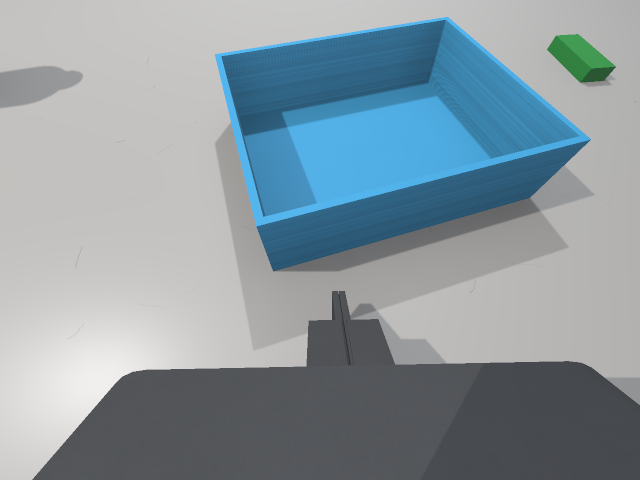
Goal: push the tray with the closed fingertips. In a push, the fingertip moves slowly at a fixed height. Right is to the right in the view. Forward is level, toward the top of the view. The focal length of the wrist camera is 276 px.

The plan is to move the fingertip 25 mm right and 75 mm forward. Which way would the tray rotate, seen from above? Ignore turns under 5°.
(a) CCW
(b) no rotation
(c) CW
b

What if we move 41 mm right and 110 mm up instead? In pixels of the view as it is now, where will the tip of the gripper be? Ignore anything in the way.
(626, 119)
